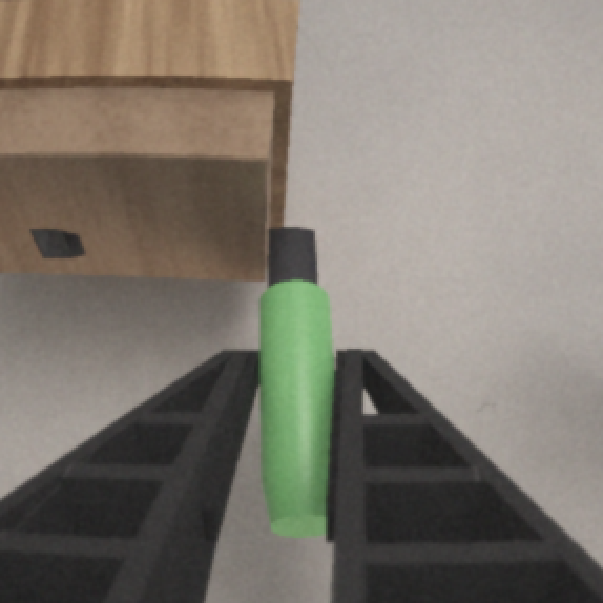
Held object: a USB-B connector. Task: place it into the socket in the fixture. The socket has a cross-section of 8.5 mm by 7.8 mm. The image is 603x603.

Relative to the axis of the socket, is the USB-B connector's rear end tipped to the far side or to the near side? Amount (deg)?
near side, 7°

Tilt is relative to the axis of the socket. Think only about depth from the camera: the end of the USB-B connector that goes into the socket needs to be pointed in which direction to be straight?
Toward the camera

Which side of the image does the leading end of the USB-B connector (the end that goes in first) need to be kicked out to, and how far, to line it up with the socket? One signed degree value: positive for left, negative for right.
-3°

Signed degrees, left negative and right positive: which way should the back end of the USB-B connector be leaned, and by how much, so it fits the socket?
-3°

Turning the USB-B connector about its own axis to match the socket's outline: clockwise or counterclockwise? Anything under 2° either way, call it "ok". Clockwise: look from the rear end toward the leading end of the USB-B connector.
clockwise
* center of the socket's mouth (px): x=59, y=244
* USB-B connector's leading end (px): x=293, y=241
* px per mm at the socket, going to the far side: 3.1

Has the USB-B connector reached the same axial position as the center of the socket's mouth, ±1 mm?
yes
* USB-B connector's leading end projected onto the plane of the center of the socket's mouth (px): x=293, y=238
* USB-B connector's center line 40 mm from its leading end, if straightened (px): x=281, y=486
